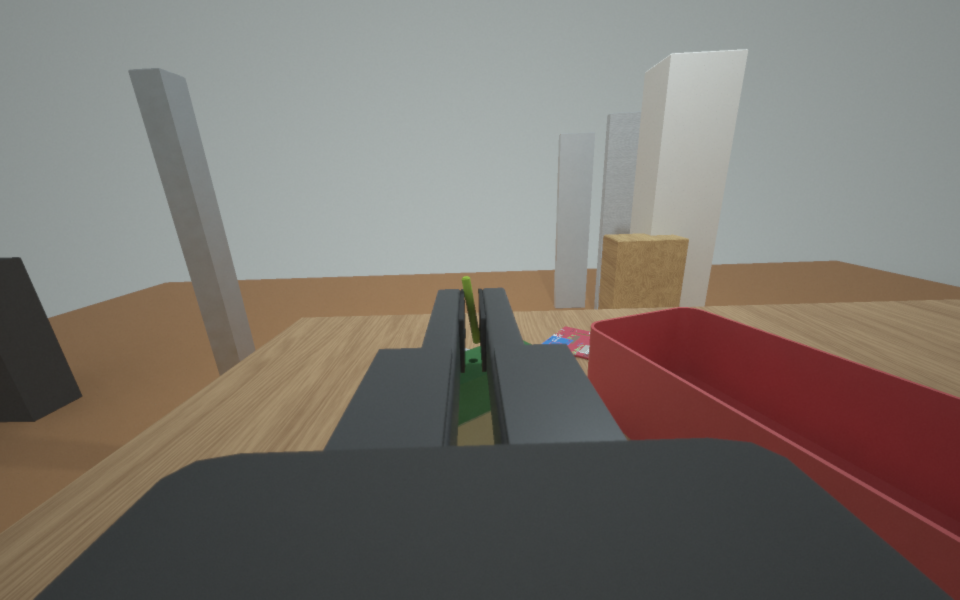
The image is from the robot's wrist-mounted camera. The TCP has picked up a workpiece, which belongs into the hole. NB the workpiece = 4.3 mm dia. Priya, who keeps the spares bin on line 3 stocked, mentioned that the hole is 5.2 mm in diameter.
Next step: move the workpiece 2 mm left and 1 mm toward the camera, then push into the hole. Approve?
No. Tilt the workpiece's rear end 7° right, pivoting on its tip. Then make that move, and push it straight in.
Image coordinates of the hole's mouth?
x=473, y=360
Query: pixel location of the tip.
x=477, y=342
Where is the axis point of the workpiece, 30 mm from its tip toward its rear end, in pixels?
x=467, y=288
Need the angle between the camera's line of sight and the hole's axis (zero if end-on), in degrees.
63°
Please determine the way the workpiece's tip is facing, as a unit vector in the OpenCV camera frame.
[0.16, 0.94, 0.31]
